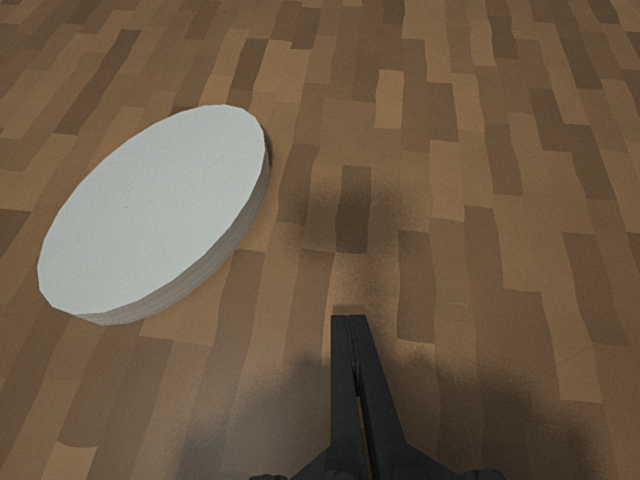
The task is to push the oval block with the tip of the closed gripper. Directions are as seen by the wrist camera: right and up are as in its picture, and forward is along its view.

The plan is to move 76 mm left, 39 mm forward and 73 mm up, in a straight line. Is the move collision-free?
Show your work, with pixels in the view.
Path of the gripper's tip: (347, 329) to (186, 160)
Height above the table: 10 mm to 10 mm
After 58 mm, a finger hits the oval block at (237, 217).
Answer: No

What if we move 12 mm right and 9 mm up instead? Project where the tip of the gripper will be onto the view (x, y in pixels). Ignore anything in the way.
(379, 305)

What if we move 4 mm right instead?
(358, 330)

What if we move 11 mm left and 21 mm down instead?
(318, 386)
